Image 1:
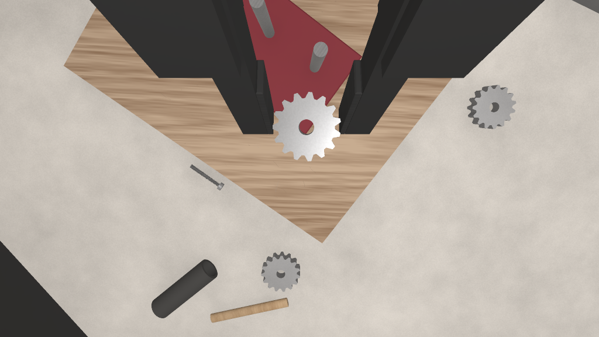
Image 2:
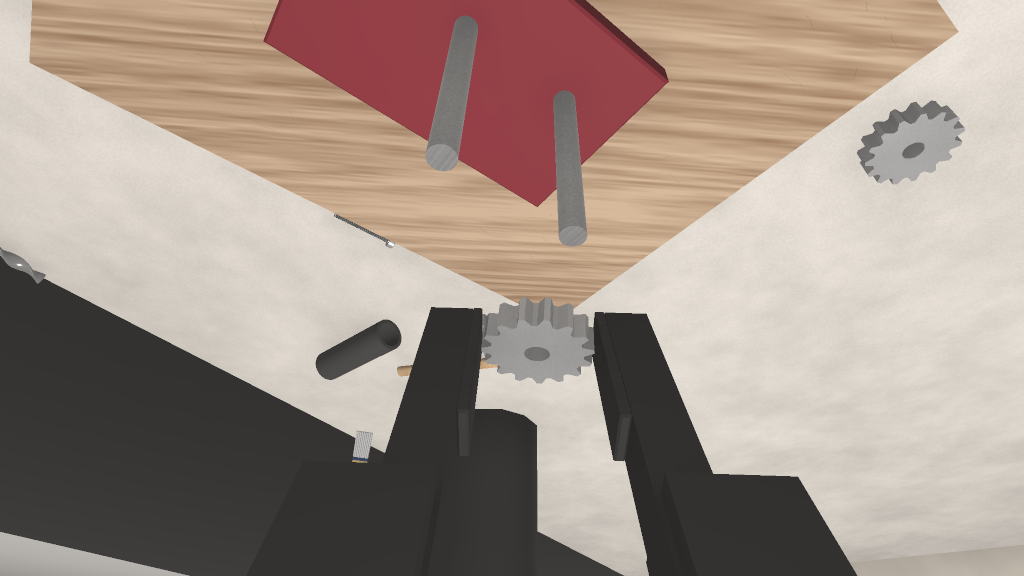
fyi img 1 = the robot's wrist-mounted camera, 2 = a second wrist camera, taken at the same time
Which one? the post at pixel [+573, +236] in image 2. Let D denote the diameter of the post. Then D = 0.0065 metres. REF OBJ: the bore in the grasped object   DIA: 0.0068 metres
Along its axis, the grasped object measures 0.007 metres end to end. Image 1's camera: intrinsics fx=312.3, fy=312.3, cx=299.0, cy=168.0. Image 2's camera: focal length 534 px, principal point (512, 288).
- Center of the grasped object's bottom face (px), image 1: (306, 126)
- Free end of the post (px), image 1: (320, 49)
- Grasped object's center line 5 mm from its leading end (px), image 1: (306, 127)
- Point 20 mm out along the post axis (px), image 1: (324, 39)
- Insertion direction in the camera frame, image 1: [0.00, -0.18, 0.98]
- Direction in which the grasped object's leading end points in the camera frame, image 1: [0.06, -0.19, 0.98]
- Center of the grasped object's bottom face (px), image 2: (538, 331)
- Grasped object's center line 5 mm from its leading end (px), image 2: (537, 347)
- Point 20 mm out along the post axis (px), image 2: (577, 305)
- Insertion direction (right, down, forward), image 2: [0.03, -0.76, 0.65]
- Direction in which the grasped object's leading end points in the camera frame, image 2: [0.08, -0.76, 0.64]
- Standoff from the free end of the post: 2.5 mm
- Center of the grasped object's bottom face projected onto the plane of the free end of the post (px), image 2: (538, 324)
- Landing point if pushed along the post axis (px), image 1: (306, 126)
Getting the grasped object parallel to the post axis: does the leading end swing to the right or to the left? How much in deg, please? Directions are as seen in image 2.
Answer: 3 degrees left
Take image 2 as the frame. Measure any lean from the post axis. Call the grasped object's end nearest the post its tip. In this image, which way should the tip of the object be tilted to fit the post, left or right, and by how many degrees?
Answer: Left, 3 degrees
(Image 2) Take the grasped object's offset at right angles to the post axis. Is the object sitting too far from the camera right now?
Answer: Yes
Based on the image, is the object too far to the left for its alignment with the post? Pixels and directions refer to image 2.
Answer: Yes
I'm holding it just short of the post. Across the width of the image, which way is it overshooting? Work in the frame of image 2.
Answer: To the left.
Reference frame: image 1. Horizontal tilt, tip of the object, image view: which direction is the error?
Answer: Right
